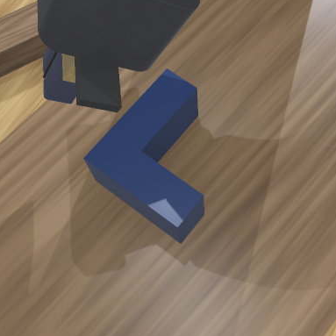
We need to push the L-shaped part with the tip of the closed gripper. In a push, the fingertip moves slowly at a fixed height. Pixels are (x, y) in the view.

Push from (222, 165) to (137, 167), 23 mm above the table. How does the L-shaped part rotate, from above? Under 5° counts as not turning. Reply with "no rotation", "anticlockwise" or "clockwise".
clockwise
